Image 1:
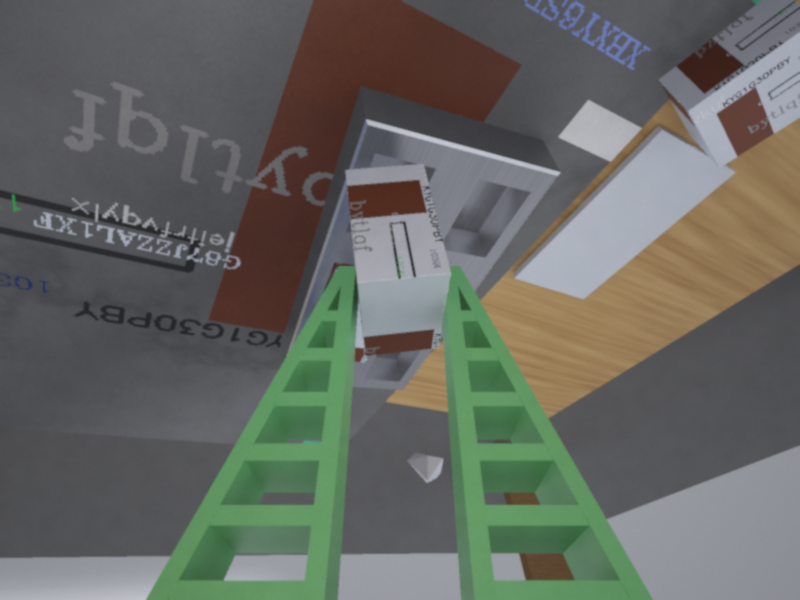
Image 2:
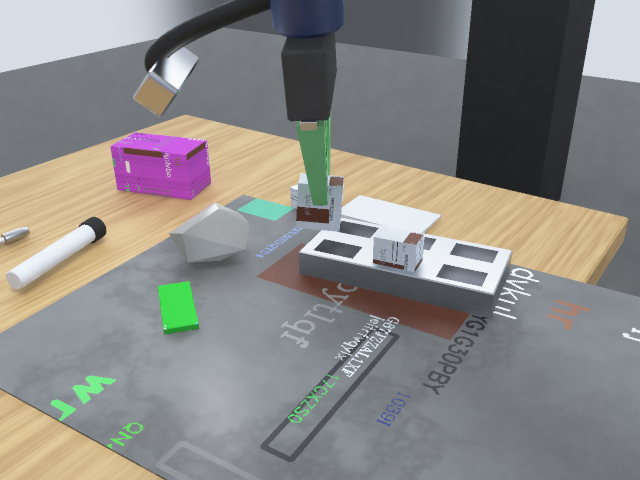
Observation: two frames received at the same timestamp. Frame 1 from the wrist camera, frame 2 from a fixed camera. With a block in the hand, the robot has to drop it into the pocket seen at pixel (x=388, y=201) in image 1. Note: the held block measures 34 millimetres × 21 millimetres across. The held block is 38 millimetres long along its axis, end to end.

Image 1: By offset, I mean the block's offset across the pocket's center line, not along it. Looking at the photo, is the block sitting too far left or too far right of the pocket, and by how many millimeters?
Too far left, 1.6 mm
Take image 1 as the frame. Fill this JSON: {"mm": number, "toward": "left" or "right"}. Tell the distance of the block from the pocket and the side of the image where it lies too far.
{"mm": 1.6, "toward": "left"}
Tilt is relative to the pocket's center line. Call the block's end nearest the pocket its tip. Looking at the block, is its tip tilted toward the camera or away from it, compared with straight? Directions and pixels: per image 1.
toward
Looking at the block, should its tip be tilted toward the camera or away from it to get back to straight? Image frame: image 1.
away
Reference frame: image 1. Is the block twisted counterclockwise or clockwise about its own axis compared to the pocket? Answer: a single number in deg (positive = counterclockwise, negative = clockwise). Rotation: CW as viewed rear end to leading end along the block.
20
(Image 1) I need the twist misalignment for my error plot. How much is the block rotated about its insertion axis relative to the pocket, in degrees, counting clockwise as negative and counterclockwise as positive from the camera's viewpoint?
20°
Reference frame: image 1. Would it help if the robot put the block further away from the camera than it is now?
Yes
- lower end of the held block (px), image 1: [385, 212]
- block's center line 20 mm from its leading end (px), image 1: [394, 264]
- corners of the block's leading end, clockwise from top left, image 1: [345, 169], [423, 163], [417, 247], [353, 253]
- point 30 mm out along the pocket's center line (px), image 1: [399, 263]
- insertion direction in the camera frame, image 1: [-0.12, -0.77, 0.62]
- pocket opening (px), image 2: [338, 248]
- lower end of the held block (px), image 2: [318, 224]
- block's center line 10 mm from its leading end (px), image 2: [319, 212]
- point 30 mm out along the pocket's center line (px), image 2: [338, 215]
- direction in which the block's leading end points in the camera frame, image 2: [-0.06, 0.89, 0.46]
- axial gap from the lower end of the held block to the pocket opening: 23.4 mm
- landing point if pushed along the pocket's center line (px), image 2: [318, 249]
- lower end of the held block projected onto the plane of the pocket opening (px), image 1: [377, 165]
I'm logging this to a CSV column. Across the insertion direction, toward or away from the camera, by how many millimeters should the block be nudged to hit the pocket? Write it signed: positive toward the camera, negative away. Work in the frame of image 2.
-2.2
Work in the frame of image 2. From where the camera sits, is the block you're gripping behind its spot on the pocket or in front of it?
In front
